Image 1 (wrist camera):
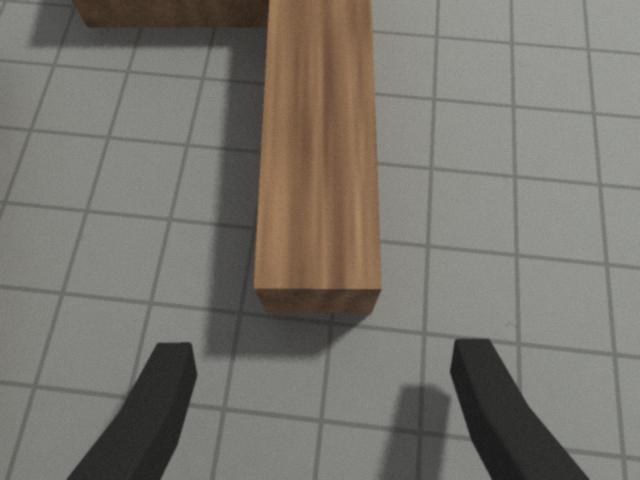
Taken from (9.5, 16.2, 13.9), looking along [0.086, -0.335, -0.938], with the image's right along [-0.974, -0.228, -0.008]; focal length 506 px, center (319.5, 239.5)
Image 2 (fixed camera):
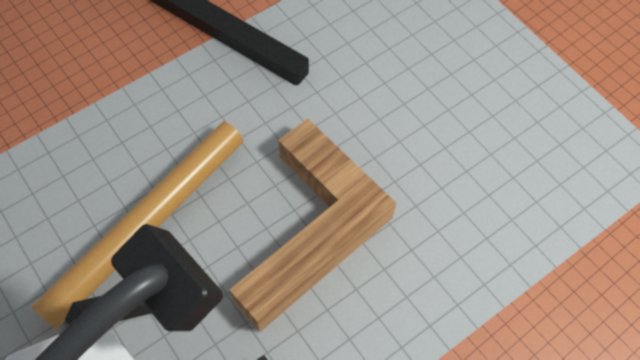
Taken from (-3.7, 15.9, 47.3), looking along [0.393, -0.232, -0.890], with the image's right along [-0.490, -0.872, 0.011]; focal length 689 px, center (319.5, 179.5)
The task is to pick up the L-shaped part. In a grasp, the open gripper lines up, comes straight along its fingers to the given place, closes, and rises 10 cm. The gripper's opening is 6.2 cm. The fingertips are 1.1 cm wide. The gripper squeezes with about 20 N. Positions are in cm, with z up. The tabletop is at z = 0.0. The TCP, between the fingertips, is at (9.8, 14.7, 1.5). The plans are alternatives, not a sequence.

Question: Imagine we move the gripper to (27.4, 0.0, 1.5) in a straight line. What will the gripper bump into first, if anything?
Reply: The L-shaped part

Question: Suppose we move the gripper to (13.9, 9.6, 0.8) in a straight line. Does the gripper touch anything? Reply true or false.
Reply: true

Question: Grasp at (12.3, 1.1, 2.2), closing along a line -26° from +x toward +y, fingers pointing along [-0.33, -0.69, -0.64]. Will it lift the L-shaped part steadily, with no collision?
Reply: No

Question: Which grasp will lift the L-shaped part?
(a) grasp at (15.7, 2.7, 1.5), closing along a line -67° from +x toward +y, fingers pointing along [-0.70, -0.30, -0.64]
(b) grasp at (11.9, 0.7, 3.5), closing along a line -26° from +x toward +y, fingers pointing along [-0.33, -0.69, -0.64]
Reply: (a)

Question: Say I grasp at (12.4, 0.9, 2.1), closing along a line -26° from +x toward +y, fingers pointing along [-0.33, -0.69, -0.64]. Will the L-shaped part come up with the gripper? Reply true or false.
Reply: false

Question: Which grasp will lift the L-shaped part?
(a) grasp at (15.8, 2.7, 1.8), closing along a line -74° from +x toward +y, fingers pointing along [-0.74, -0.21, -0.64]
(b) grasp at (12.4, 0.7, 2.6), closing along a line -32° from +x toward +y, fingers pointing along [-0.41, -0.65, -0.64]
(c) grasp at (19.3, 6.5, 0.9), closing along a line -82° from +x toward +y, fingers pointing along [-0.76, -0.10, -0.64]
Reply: (a)
